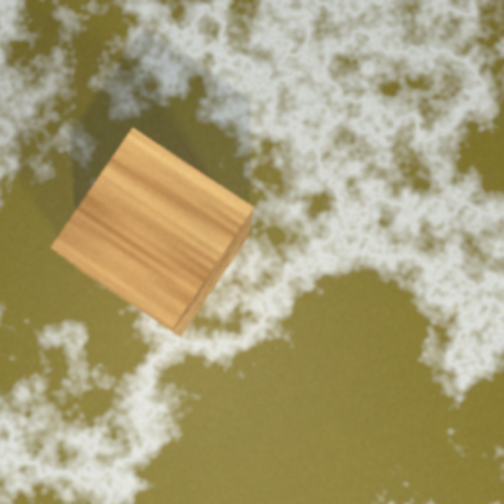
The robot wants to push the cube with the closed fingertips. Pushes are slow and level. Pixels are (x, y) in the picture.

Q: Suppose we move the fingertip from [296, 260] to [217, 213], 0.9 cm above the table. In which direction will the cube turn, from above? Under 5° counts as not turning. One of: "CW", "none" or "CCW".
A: CCW

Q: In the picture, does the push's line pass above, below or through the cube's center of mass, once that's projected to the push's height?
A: Above it

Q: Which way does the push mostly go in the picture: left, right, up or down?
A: left
